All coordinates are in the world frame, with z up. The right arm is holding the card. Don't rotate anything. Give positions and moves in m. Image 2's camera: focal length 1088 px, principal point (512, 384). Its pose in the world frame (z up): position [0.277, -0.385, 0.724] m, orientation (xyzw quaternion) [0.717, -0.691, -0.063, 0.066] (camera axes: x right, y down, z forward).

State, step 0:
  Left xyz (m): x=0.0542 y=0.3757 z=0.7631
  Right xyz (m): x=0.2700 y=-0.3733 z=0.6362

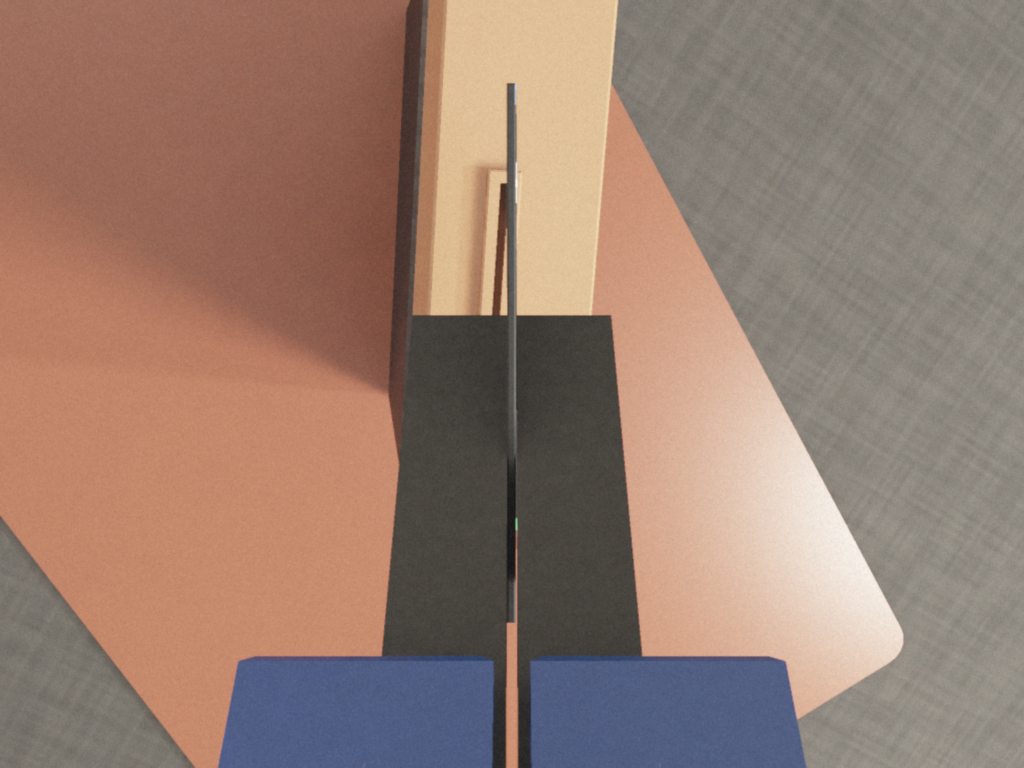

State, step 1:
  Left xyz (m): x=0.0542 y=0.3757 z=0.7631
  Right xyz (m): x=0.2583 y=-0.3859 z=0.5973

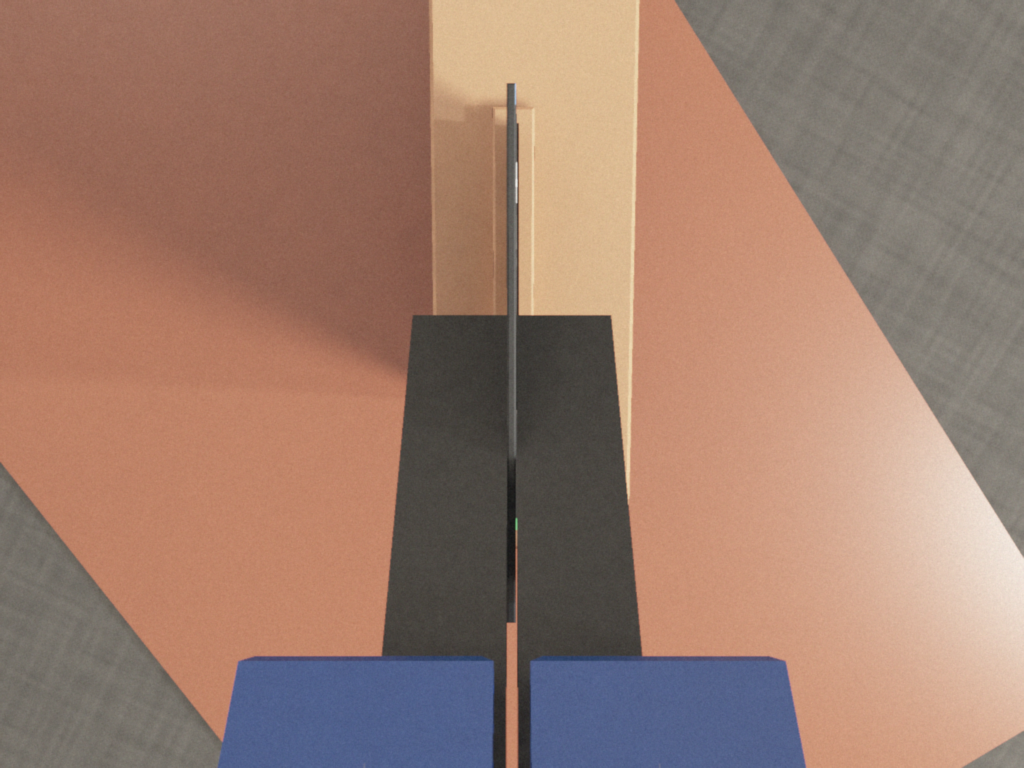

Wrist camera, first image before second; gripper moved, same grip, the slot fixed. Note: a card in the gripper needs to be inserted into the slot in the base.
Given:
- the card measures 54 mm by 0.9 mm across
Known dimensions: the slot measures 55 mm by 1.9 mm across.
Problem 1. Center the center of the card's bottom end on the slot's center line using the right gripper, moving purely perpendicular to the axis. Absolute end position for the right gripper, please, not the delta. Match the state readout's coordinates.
x=0.2585 y=-0.3858 z=0.5973
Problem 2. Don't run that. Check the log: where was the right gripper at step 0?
x=0.2700 y=-0.3733 z=0.6362
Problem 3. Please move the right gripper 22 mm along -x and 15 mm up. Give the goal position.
x=0.2363 y=-0.3859 z=0.6123
